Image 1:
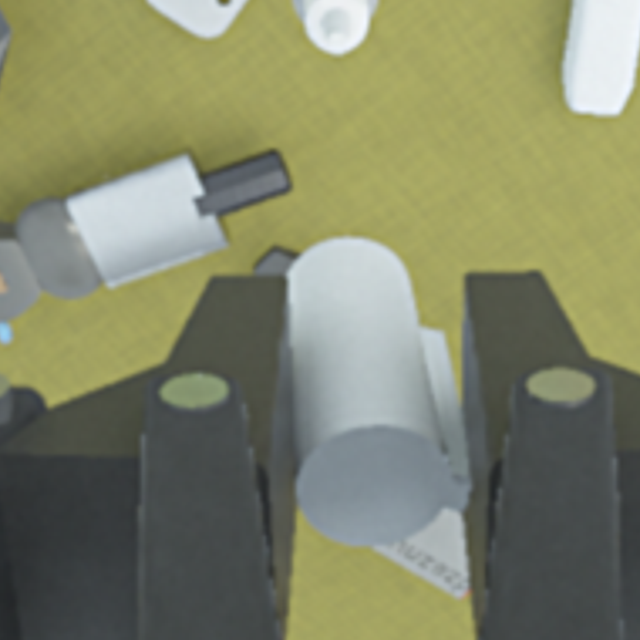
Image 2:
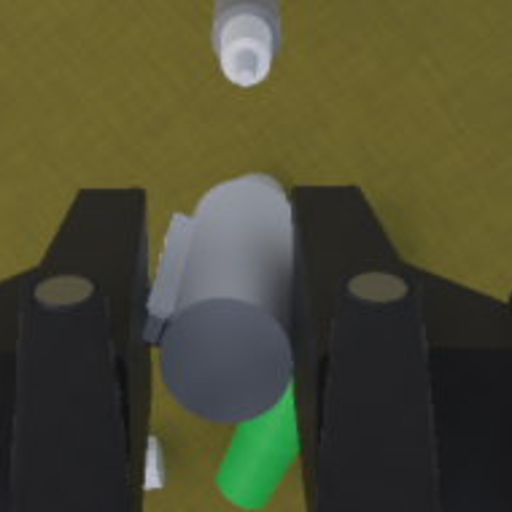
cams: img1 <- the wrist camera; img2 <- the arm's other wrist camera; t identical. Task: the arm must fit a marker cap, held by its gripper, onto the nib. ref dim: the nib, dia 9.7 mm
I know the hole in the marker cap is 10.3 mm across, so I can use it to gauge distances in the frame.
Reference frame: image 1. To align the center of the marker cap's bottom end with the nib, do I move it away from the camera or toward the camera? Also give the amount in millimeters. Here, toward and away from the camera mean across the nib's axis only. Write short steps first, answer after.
Image 1: leading end at (346, 292), nib at (337, 43)
Image 2: leading end at (244, 229), nib at (245, 78)
Let g be the gap along the axis, d the offset away from image 1's camera, and s the offset to the right in image 1
s ≈ -0.5 mm
In image 1 it looks 24.3 mm out along the axis: 0.3 g + 0.95 d = 24.3
In image 2 it looks 17.4 mm out along the axis: 0.31 g - 0.95 d + 0.06 s = 17.4
Solving: g = 68.4 mm, d = 4.0 mm
=> toward, 4.0 mm
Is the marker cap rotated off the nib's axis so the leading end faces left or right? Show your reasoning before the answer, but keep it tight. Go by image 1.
Leading end at (346, 292)
30 mm back along its center line: (373, 477)
If it were straight, that would be at (355, 464)
The difference has a component of 17.1 px right
At about 12.64 px/mm, that's 17.1 / 12.64 = 1.4 mm
Its rear end leans asin(1.4 / 30) = 3° that way, so its leading end points left
=> left
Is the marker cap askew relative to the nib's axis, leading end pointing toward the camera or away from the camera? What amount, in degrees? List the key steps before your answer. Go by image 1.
Leading end at (346, 292)
30 mm back along its center line: (373, 477)
If it were straight, that would be at (355, 464)
The difference has a component of 14.5 px away from the camera
At about 10.25 px/mm, that's 14.5 / 10.25 = 1.4 mm
Its rear end leans asin(1.4 / 30) = 3° that way, so its leading end points toward the camera
=> toward, 3 degrees
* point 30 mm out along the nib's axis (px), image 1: (342, 118)
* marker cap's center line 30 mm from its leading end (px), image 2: (226, 354)
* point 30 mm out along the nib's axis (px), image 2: (243, 141)
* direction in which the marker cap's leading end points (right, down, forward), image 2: [0.10, -0.16, 0.98]
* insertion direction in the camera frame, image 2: [0.05, -0.20, 0.98]
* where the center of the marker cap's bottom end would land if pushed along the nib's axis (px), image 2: (247, 57)
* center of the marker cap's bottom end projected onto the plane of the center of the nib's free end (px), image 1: (335, 67)
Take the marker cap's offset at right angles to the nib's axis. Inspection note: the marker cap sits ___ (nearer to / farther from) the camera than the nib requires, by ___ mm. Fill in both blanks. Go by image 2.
Nearer to, 3.7 mm
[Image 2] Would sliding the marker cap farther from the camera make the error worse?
No
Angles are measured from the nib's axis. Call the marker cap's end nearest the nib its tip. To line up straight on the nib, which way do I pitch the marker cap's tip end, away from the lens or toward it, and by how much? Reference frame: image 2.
Toward the lens, 3°
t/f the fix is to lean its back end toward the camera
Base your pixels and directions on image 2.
false
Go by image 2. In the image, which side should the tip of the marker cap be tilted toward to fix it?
Left
